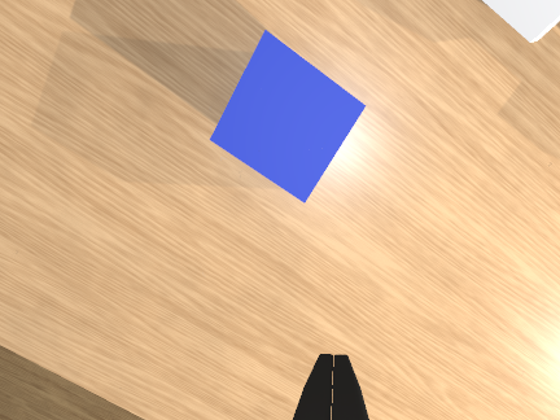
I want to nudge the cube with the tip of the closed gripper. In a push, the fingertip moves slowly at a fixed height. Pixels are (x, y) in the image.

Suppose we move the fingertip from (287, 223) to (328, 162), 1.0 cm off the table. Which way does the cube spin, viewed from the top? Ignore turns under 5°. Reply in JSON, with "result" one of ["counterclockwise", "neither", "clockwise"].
{"result": "counterclockwise"}
